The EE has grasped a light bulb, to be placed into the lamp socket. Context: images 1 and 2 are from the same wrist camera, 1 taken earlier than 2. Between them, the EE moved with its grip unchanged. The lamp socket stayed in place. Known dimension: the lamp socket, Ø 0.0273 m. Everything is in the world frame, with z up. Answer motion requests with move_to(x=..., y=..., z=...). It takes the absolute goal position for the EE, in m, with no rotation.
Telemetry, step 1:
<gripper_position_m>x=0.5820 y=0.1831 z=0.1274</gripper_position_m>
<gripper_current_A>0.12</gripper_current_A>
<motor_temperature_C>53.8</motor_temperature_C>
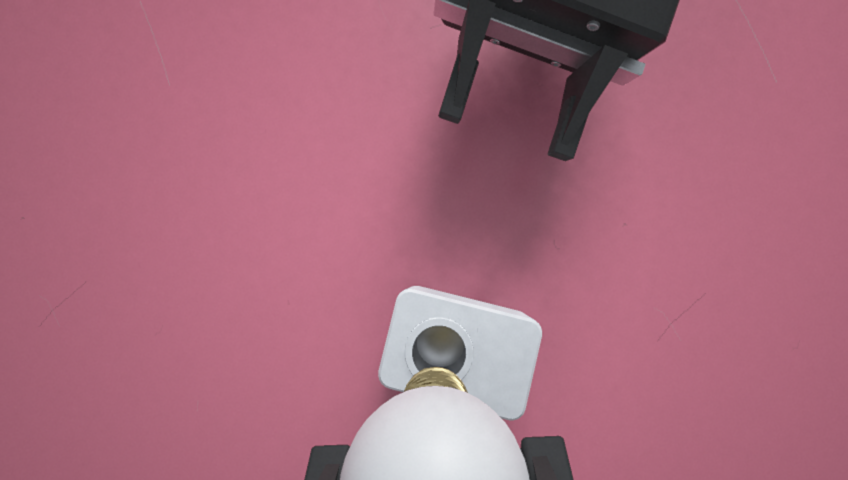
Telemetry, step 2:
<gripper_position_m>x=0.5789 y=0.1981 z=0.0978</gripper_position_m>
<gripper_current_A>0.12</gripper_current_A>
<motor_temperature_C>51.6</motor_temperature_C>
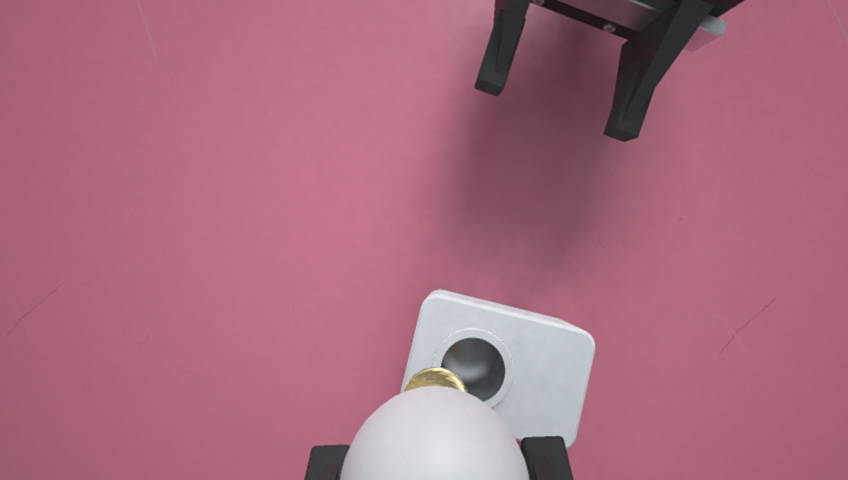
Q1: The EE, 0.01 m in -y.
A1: move_to(x=0.5789, y=0.1881, z=0.0978)
